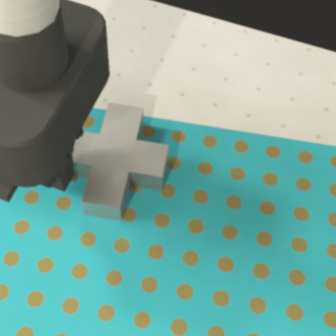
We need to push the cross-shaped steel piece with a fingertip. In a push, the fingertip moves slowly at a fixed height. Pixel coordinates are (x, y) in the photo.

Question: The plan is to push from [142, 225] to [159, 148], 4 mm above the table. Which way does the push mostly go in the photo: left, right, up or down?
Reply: up

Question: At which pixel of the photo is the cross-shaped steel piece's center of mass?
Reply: [114, 159]

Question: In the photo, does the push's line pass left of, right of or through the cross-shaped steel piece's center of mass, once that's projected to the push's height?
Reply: Right of it

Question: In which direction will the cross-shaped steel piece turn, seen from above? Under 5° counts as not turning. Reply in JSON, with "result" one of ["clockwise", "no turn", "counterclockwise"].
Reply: {"result": "counterclockwise"}
